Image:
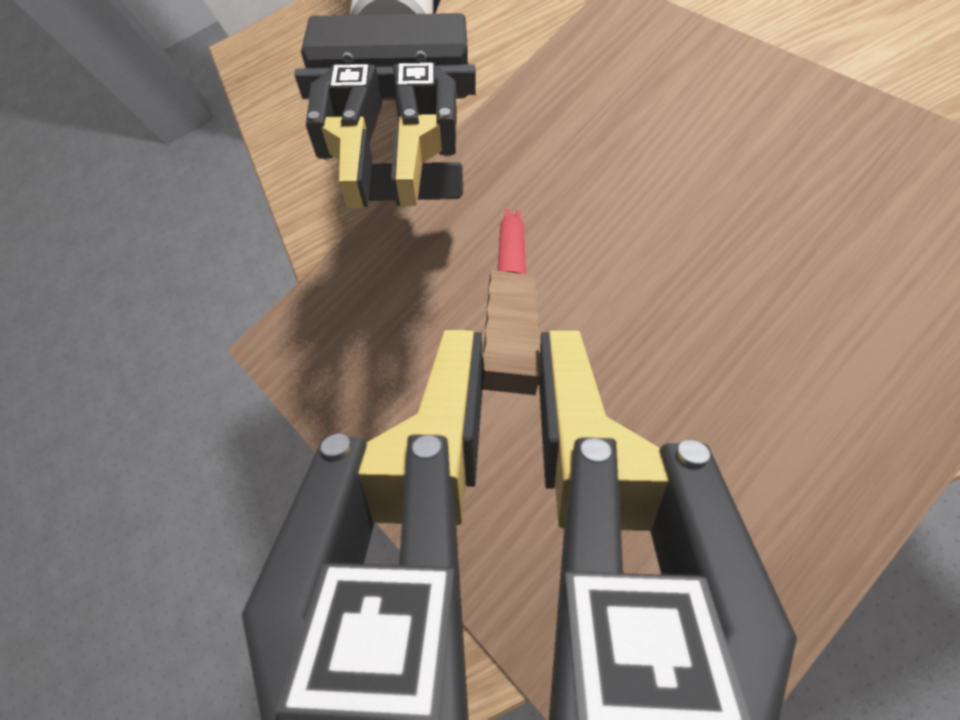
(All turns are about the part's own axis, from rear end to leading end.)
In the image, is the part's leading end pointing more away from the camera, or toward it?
away
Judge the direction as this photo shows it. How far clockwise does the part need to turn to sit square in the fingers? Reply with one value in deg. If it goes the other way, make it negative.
-7
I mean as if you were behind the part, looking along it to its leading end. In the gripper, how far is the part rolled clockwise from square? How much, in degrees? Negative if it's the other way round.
7
